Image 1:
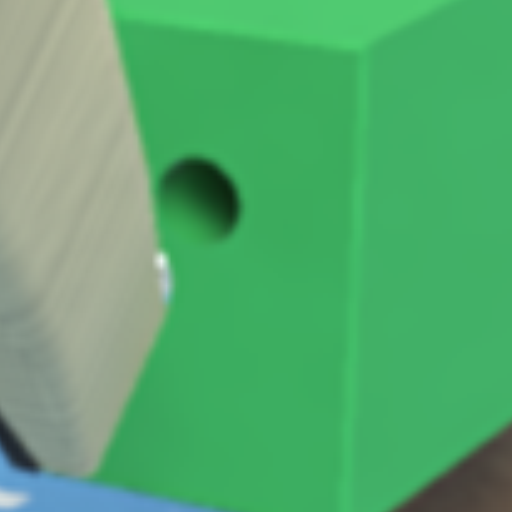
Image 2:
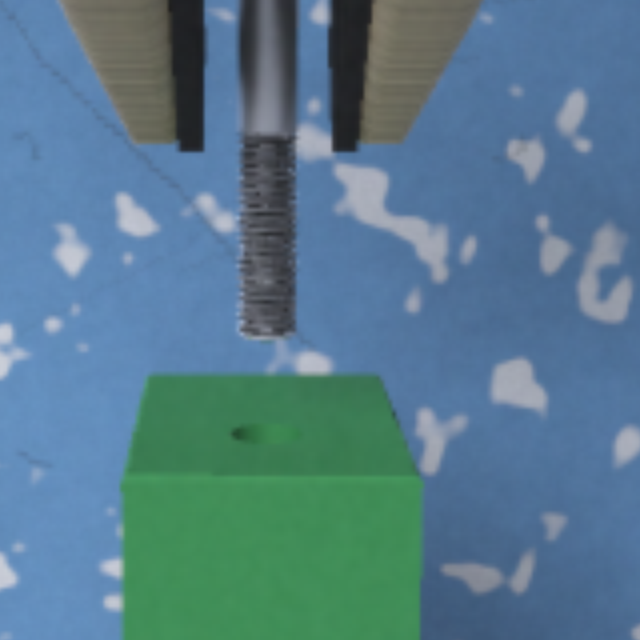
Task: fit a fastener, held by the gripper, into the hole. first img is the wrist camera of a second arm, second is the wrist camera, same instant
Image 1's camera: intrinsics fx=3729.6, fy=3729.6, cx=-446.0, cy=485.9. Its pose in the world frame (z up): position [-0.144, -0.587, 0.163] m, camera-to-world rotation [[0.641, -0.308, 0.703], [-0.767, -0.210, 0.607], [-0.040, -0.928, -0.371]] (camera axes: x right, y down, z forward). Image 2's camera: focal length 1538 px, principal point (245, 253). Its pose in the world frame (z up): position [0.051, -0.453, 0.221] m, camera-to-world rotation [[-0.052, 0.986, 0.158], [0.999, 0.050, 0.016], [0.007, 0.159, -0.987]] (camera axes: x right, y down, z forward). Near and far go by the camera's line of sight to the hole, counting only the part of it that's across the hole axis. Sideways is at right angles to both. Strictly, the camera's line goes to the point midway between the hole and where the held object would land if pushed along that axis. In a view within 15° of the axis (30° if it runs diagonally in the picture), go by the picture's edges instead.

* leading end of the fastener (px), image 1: (137, 279)
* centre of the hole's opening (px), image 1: (198, 201)
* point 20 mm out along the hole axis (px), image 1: (66, 274)
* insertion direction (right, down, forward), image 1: [0.60, -0.32, 0.73]
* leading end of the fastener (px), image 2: (267, 333)
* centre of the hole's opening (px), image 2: (266, 433)
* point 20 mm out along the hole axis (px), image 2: (267, 230)
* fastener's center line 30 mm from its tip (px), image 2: (268, 27)
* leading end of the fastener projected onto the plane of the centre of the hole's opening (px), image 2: (266, 424)
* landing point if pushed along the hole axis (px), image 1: (196, 245)
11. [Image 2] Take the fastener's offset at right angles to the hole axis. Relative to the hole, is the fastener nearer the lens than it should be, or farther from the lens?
Farther
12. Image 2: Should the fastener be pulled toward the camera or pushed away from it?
pulled
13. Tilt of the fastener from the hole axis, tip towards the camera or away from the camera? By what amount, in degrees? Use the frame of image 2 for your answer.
away, 3.9°
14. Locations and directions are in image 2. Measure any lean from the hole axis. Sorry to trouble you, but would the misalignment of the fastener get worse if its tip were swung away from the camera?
Yes
